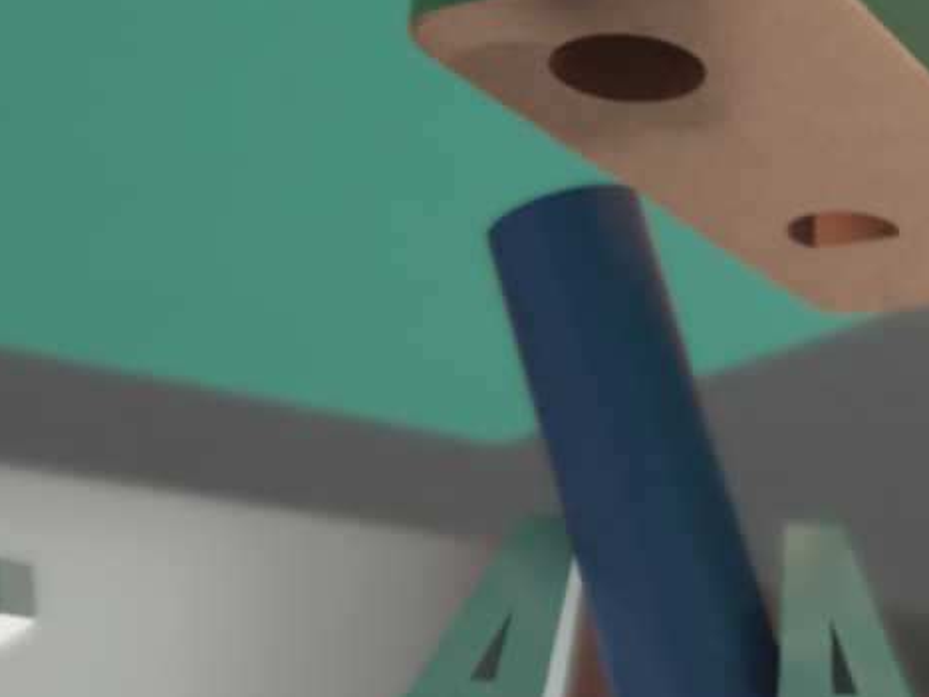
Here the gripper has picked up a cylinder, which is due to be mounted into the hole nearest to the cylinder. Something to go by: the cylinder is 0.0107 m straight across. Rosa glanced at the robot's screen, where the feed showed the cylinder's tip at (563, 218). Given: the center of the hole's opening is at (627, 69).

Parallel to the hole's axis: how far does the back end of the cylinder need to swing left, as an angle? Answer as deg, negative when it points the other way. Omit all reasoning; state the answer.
19.7

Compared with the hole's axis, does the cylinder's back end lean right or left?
Right

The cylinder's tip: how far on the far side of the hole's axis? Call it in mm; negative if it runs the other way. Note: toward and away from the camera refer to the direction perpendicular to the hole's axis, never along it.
0.9

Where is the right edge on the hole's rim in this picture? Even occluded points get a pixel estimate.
(705, 76)

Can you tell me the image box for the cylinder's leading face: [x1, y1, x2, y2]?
[485, 183, 639, 251]

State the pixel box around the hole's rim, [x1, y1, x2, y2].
[548, 33, 705, 102]

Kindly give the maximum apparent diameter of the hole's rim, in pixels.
158

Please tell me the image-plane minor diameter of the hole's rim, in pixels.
68

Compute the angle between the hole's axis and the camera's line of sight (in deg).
64.6

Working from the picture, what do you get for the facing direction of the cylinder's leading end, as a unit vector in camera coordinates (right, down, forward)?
[-0.30, -0.91, 0.30]

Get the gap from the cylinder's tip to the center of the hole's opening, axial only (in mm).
11.0

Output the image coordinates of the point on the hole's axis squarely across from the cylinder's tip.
(616, 218)

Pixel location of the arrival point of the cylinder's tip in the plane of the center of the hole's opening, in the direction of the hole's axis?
(576, 70)
